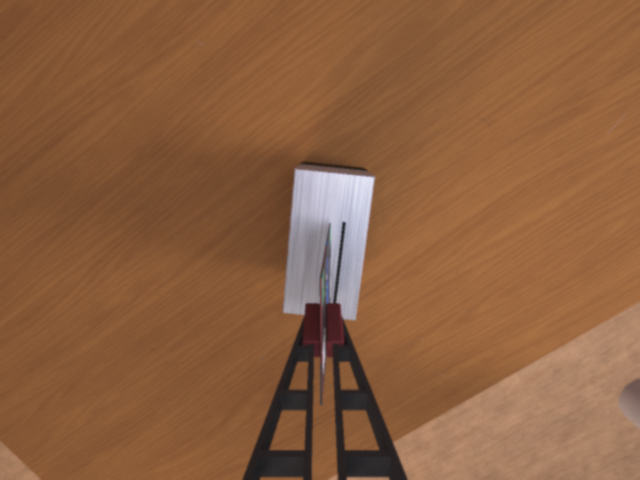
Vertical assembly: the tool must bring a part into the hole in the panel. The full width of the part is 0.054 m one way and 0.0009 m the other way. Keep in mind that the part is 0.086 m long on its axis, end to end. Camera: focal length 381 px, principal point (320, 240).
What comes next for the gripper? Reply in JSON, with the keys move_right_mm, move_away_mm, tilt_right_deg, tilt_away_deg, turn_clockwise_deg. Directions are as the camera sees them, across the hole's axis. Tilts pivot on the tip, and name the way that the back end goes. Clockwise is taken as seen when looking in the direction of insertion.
{"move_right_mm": 5.4, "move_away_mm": 1.2, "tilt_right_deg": 2, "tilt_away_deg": -2, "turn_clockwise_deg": 6}
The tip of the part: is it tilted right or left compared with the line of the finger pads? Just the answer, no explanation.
Right
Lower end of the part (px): (329, 267)
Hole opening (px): (338, 266)
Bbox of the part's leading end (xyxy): [328, 225, 330, 306]
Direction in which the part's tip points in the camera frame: [0.06, -0.27, 0.96]
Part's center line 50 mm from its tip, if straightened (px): (329, 300)
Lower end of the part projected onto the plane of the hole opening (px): (329, 264)
